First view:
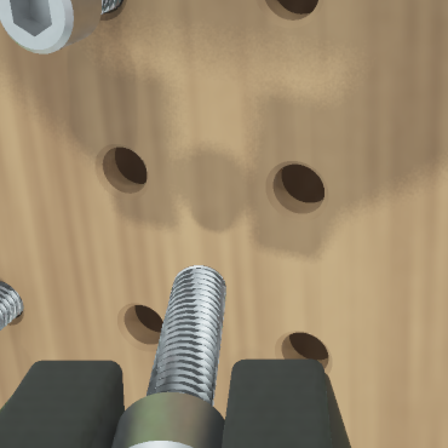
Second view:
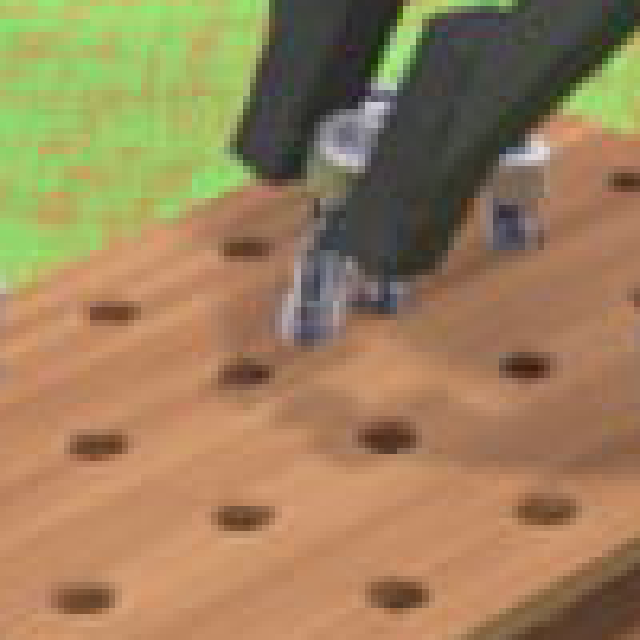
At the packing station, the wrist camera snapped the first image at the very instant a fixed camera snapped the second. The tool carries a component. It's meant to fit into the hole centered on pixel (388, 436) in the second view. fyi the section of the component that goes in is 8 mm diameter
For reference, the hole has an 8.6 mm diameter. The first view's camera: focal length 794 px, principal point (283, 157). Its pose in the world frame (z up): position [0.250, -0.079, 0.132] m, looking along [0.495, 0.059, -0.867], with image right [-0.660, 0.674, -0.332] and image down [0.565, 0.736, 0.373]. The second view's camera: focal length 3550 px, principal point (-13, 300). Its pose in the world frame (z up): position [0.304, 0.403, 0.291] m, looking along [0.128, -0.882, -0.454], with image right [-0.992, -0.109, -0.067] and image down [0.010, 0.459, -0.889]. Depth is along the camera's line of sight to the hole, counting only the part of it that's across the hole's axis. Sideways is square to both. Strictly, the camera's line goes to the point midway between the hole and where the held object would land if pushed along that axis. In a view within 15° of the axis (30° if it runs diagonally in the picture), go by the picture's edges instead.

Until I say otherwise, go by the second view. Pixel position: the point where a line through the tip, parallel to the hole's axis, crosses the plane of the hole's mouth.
(308, 435)
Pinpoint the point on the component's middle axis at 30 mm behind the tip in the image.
(347, 179)
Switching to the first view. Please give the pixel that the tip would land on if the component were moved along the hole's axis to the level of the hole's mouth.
(246, 230)
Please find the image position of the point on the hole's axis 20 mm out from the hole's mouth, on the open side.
(249, 252)
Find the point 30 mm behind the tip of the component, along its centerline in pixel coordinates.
(173, 437)
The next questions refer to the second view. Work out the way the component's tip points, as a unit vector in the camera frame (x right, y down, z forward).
[-0.14, 0.73, 0.67]
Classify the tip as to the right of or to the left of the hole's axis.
left
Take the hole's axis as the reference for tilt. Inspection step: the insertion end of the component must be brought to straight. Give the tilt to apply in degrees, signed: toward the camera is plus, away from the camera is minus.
15°
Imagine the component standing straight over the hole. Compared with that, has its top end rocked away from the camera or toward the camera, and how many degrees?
Toward the camera, 15 degrees.
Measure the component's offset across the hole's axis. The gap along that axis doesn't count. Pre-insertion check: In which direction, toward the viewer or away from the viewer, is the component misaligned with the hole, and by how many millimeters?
Away from the viewer, 0.6 mm
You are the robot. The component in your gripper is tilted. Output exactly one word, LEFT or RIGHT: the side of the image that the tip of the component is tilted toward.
LEFT
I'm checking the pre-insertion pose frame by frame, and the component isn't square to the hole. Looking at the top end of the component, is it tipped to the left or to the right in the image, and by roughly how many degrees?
To the right, about 13°
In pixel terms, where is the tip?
(305, 330)
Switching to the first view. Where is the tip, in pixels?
(199, 287)
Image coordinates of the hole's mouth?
(296, 191)
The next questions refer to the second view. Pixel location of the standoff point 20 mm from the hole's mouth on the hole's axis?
(386, 318)
